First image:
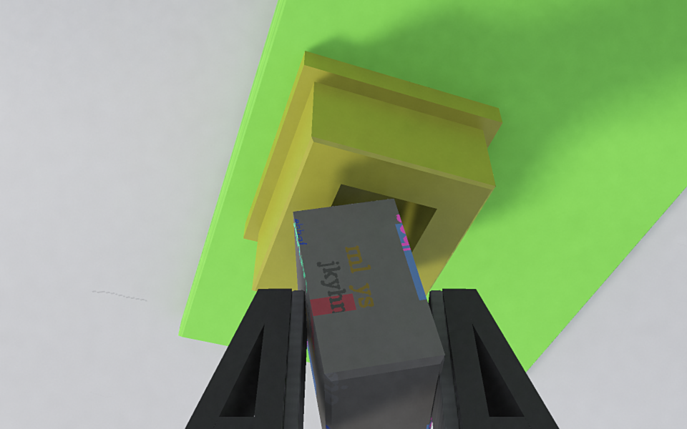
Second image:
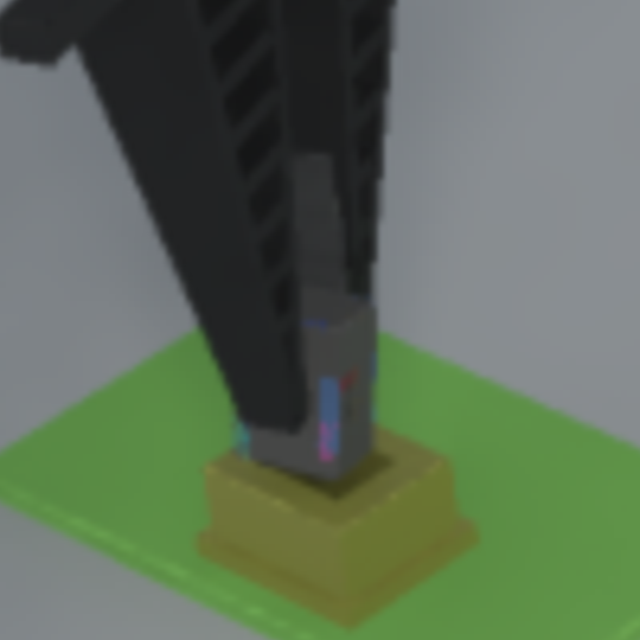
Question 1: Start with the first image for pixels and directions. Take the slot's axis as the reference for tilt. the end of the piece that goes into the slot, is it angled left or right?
left

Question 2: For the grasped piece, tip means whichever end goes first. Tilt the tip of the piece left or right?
Right

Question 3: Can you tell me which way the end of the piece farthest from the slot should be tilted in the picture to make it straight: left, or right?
Left

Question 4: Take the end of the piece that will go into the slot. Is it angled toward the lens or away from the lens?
Toward the lens

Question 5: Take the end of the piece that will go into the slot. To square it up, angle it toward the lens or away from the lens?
Away from the lens

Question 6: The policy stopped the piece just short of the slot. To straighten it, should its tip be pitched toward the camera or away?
Its tip should be pitched away from the camera.

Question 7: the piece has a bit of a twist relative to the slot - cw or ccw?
ccw

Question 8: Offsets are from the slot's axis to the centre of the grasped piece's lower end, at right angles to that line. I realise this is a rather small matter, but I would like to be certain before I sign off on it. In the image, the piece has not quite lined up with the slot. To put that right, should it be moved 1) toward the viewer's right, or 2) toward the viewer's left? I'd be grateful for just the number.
1

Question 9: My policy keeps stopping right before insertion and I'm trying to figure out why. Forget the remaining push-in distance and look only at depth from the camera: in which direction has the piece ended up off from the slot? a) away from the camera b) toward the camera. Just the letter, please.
b
